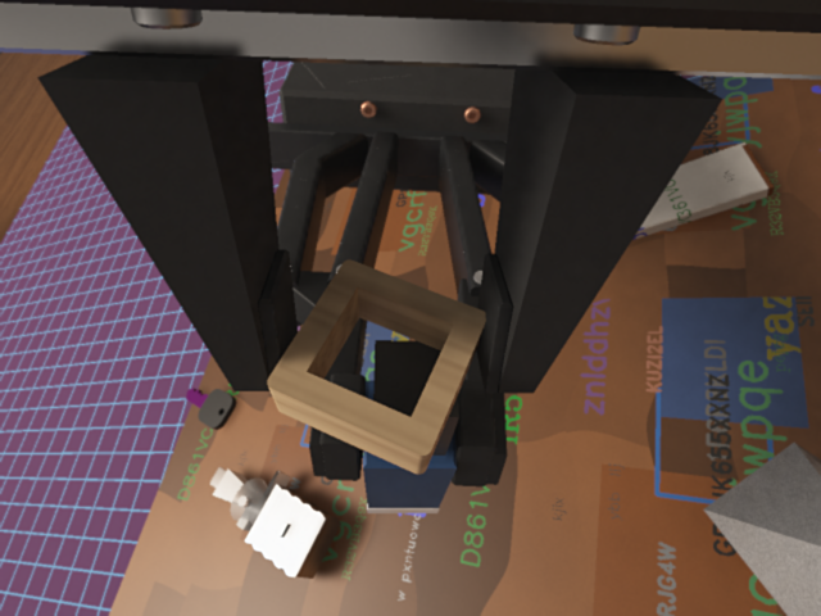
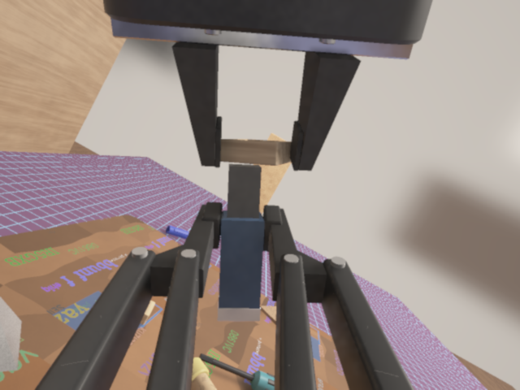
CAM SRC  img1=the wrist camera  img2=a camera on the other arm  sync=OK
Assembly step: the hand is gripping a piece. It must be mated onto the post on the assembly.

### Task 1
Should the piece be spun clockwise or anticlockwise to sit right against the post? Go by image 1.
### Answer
anticlockwise

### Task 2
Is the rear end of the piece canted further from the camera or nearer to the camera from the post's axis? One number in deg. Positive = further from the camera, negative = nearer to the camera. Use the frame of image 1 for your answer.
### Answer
+1

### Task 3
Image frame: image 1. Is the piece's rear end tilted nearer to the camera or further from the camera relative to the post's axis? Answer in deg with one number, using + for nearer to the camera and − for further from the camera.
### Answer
-1

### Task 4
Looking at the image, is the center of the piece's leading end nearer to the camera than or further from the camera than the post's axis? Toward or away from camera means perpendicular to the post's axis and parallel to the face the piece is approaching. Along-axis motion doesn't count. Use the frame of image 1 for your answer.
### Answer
nearer

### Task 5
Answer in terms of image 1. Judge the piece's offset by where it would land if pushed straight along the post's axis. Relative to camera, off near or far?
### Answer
Near

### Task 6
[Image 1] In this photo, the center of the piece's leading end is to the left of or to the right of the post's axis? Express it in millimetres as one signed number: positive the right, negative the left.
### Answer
-5.1

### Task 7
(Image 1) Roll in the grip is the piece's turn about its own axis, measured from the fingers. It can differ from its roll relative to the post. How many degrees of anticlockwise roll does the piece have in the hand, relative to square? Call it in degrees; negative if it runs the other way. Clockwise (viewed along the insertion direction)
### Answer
-24
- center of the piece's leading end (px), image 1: [382, 374]
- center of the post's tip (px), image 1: [415, 377]
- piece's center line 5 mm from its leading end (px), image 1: [382, 359]
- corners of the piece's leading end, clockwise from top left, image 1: [348, 290], [479, 342], [423, 477], [274, 410]
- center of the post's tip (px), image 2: [244, 165]
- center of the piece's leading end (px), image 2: [257, 161]
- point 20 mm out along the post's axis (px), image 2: [246, 115]
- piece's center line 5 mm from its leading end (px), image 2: [257, 149]
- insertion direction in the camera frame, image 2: [-0.05, 0.99, 0.15]
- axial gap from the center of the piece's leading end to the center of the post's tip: 1.7 mm
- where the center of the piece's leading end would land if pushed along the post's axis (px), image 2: [257, 166]
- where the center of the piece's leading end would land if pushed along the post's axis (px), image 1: [382, 379]
